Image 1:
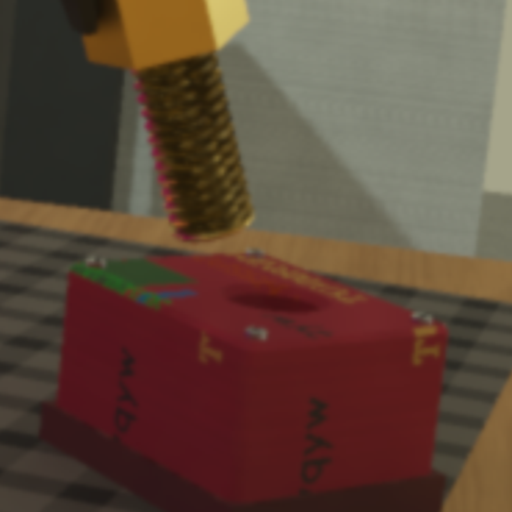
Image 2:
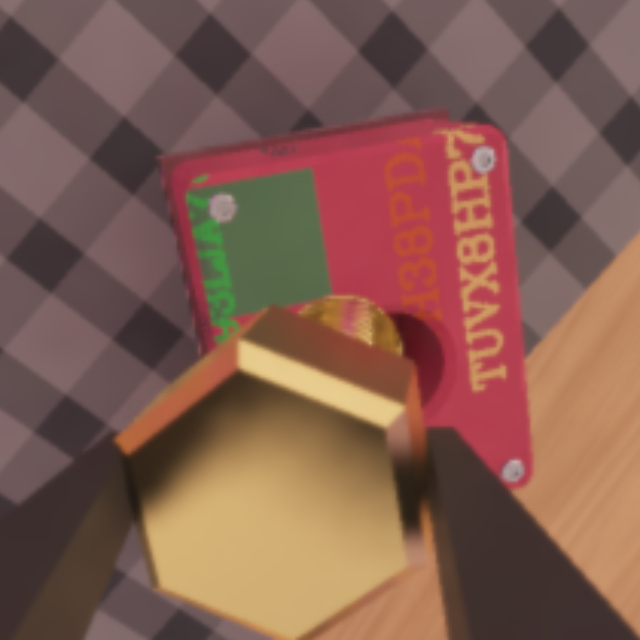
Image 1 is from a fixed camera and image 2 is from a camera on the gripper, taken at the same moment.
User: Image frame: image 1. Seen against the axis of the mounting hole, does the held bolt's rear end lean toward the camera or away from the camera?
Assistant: Toward
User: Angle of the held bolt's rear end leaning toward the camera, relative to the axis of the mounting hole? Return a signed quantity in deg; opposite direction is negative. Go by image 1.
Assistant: 11.2
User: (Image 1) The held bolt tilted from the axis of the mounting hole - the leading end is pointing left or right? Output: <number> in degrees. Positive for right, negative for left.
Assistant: 18.0
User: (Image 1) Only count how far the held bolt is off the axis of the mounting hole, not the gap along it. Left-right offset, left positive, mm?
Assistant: 15.6 mm
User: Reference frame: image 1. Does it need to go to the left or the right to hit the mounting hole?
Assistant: right
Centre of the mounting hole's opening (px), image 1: (274, 297)
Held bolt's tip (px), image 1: (213, 225)
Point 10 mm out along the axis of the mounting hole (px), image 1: (279, 254)
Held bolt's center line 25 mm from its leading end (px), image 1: (188, 122)
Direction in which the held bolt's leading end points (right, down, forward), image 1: [0.22, 0.92, 0.32]
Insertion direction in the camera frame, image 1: [-0.10, 0.98, 0.15]
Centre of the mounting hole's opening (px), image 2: (393, 370)
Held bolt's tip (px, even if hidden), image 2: (344, 350)
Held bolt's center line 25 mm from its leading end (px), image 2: (321, 397)
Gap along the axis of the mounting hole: 14.7 mm
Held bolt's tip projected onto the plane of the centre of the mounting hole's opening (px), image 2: (324, 330)
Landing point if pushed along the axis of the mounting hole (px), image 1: (206, 289)
